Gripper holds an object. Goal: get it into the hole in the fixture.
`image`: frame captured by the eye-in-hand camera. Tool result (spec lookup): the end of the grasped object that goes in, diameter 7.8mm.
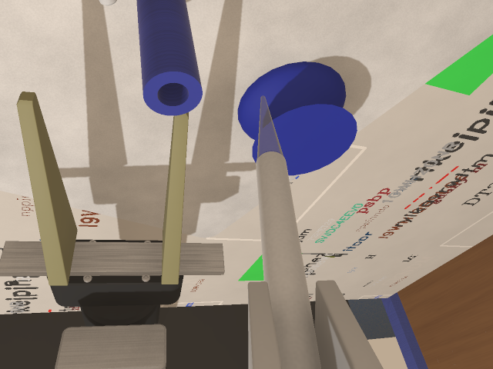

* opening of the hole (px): (173, 94)
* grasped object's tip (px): (263, 97)
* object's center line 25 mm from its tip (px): (267, 134)
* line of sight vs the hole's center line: 42.7°
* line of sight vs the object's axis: 26.6°
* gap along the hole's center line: 7.8 mm
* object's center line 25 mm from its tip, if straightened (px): (279, 151)
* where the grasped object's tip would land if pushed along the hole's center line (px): (258, 82)

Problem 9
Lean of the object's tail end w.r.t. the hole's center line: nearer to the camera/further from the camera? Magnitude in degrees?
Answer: 18.4° nearer

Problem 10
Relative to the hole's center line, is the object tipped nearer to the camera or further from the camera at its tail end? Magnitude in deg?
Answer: 18.4° nearer

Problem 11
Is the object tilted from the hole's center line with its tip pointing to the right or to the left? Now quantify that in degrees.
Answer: 7.1° right

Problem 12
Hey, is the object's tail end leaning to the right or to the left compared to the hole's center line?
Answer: left
